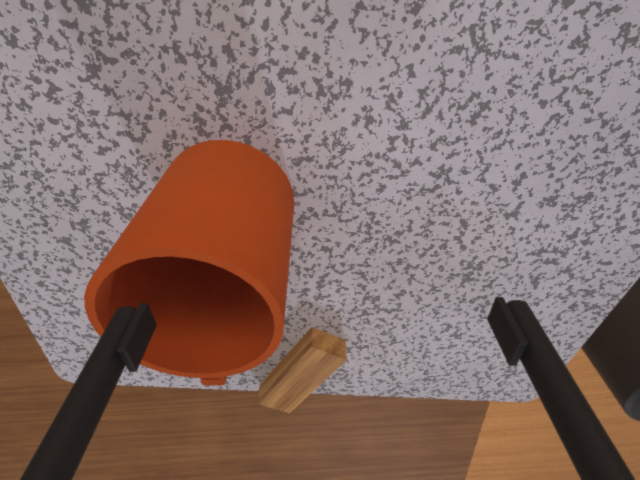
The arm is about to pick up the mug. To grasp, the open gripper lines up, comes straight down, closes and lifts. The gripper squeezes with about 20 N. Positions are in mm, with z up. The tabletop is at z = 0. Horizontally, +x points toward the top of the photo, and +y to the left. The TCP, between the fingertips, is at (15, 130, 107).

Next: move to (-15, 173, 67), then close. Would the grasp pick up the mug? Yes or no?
Yes
